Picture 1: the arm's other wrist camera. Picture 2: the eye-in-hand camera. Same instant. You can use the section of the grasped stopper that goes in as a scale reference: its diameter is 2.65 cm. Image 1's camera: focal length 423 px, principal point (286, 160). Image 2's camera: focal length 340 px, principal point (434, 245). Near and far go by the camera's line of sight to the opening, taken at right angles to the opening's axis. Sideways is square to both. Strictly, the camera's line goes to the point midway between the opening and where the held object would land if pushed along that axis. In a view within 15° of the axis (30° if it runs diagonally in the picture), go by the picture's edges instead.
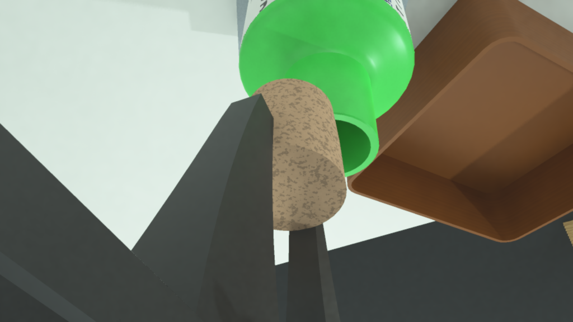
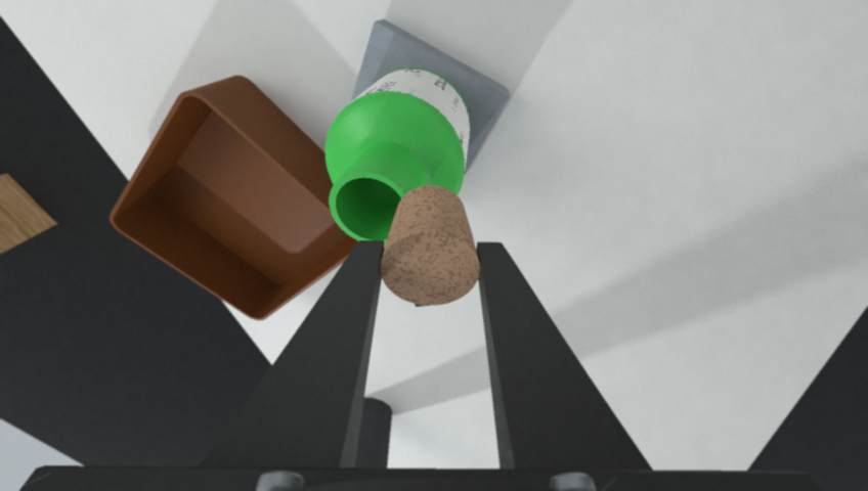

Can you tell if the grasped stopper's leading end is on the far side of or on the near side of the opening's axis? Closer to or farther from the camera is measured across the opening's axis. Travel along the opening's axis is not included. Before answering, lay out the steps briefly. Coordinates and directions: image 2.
Image 2: leading end at (430, 215), opening at (370, 211)
Image 1: leading end at (289, 116), opening at (327, 149)
Let g be the gap along the axis, d the offset away from image 2's camera, and s the offset to the right in image 2
s ≈ 20.7 mm
In image 2 it looks -8.4 mm out along the axis: 0.58 g + 0.81 d - 0.11 s = -8.4
In image 1 it looks -10.2 mm across the axis (right is positive): 1.0 d + 0.09 s = -10.2
Solving: g = 6.3 mm, d = -12.1 mm
Answer: near side
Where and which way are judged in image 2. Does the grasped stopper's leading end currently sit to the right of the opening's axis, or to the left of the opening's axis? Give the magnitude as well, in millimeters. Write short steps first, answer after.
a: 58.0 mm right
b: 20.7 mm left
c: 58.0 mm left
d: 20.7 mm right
Leading end at (430, 215), opening at (370, 211)
Gap along the axis ≈ 6.3 mm
Pushed straight in, it lands at (433, 206)
Its miss has a component of 56.4 px right
Scale that way ≈ 2.72 px/mm
Offset = 56.4 / 2.72 = 20.7 mm
Answer: d
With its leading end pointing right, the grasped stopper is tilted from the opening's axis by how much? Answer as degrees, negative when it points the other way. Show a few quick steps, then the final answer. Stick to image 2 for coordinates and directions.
Leading end at (430, 215)
20 mm back along its center line: (430, 252)
If it were straight, that would be at (422, 250)
The difference has a component of 8.5 px right
At about 3.29 px/mm, that's 8.5 / 3.29 = 2.6 mm
Its tail end leans asin(2.6 / 20) = 7° that way, so its leading end points left
Answer: -7
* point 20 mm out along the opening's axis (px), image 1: (329, 200)
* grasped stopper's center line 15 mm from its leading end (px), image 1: (287, 151)
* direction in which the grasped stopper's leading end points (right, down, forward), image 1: [0.05, -0.68, 0.74]
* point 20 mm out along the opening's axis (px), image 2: (354, 241)
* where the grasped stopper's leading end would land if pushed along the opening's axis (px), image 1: (290, 100)
